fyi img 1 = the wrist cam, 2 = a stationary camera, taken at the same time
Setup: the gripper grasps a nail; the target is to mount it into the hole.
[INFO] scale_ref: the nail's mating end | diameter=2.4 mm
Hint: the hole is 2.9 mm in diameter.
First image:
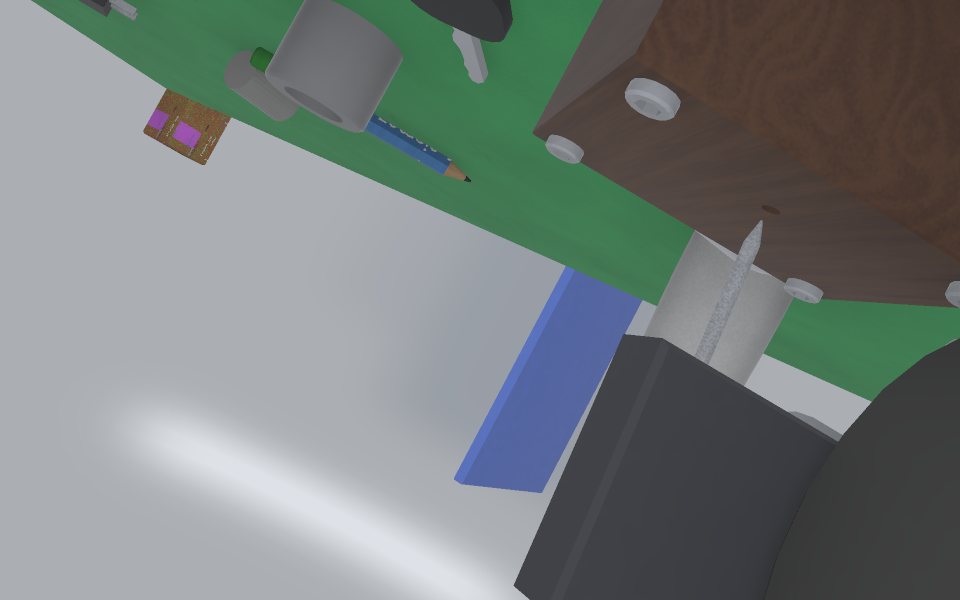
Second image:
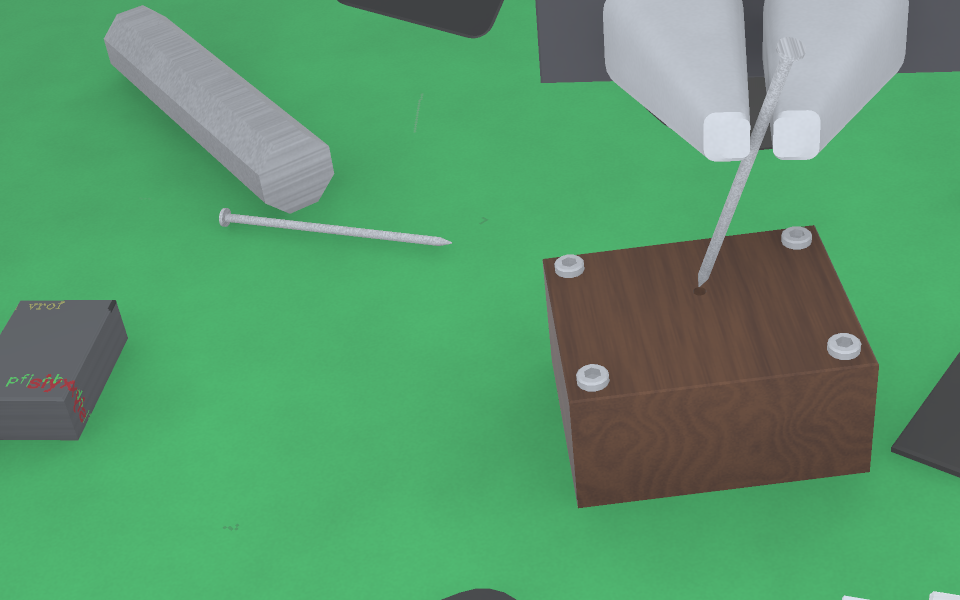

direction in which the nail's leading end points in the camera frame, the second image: [-0.12, 0.61, 0.78]
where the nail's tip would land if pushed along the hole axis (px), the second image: (699, 293)
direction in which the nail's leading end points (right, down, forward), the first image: [0.31, -0.92, -0.25]
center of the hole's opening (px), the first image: (770, 209)
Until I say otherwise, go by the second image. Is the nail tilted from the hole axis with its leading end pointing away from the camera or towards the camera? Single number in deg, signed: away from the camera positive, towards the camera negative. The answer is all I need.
13.2
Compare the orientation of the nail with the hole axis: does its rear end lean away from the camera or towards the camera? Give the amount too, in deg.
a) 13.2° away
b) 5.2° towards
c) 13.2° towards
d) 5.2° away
c
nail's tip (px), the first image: (761, 220)
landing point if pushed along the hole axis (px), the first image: (767, 209)
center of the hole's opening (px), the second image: (699, 291)
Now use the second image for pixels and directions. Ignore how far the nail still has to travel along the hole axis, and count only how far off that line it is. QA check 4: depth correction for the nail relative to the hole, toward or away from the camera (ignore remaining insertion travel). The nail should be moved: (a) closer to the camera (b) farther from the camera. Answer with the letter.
b
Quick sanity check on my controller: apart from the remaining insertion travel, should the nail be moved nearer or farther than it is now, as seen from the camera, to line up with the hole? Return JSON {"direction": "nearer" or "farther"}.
{"direction": "farther"}
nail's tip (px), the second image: (699, 286)
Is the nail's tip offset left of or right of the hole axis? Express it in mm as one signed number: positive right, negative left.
0.0
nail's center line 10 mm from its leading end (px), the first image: (734, 284)
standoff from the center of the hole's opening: 1.8 mm
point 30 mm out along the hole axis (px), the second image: (698, 172)
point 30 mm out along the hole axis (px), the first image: (674, 396)
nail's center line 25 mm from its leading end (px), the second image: (729, 208)
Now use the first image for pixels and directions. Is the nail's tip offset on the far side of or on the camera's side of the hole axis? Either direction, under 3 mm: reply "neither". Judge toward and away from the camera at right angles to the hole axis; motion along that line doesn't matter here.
neither
